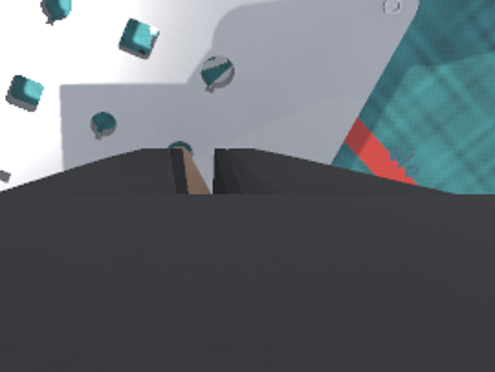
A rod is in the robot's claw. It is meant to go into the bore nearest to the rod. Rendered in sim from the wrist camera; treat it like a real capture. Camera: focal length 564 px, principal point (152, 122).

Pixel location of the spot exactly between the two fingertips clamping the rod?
(197, 181)
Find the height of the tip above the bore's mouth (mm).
2 mm
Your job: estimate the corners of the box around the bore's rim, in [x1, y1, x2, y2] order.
[165, 141, 193, 166]
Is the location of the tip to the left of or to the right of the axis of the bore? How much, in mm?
0 mm
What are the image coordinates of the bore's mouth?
(179, 154)
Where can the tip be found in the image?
(178, 157)
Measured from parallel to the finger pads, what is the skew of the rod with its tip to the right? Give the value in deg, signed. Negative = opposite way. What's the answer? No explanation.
-8
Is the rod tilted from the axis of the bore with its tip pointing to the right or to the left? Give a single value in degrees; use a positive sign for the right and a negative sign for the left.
-8
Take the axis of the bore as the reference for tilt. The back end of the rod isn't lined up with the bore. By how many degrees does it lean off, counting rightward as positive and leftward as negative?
+8°
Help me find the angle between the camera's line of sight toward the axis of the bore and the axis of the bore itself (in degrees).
22°
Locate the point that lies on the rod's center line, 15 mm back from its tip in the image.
(191, 184)
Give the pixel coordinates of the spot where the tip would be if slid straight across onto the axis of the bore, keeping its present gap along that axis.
(179, 157)
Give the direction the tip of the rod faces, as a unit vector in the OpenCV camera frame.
[-0.13, -0.32, 0.94]
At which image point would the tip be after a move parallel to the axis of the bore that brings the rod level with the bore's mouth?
(178, 154)
